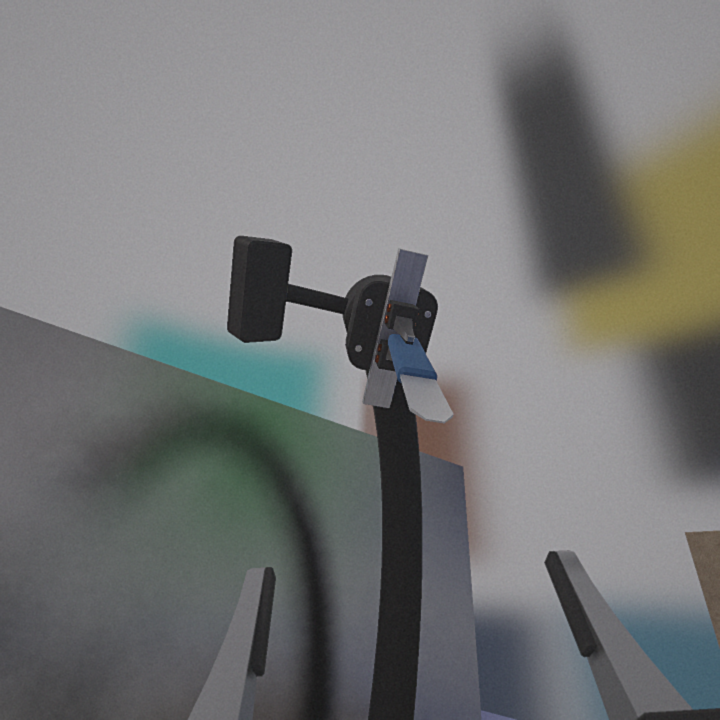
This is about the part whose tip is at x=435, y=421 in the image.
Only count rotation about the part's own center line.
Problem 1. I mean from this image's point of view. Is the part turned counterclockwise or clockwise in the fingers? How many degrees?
3° counterclockwise
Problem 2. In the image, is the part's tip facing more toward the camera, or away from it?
Toward
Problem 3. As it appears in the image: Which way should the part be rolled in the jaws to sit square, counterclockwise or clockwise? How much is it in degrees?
3° clockwise
